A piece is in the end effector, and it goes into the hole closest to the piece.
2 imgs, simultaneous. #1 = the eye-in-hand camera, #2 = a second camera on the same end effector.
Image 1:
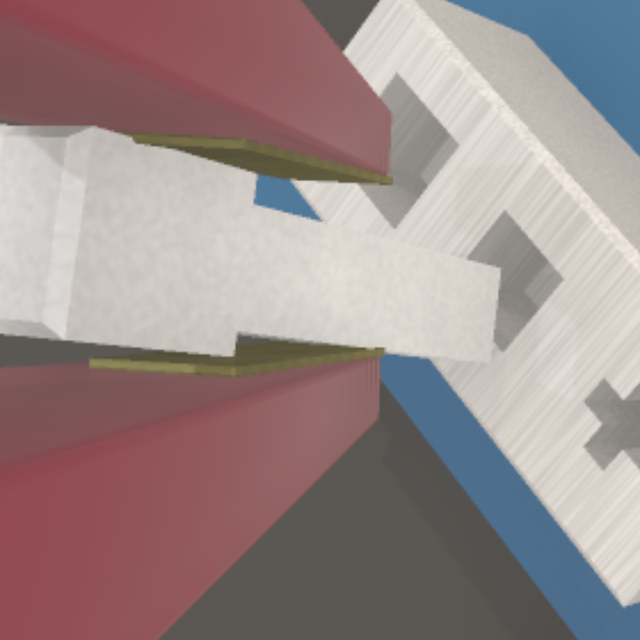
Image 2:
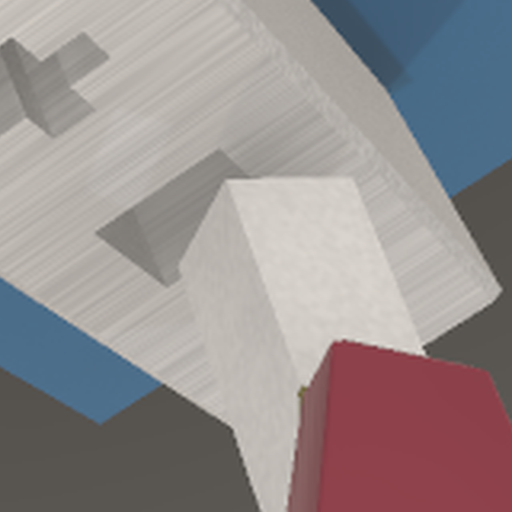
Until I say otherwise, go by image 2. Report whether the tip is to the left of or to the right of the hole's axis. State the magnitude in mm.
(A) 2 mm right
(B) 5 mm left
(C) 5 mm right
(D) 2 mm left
C
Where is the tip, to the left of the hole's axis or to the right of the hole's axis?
Right
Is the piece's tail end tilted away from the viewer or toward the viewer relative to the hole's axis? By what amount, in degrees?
1° away
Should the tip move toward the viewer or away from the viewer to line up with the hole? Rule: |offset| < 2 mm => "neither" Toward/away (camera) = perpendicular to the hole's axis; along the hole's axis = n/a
neither
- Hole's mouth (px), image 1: (503, 281)
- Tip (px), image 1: (455, 312)
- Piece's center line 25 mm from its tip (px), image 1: (286, 281)
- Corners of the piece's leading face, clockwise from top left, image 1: (422, 263), (501, 268), (490, 363), (411, 356)
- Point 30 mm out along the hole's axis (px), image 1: (291, 256)
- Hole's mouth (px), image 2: (192, 221)
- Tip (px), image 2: (264, 222)
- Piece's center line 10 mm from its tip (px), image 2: (307, 336)
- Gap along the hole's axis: 4 mm
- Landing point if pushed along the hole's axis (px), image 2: (245, 184)
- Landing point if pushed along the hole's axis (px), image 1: (478, 314)
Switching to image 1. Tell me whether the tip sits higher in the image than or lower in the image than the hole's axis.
Lower
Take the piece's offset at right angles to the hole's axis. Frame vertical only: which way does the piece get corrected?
Toward the top
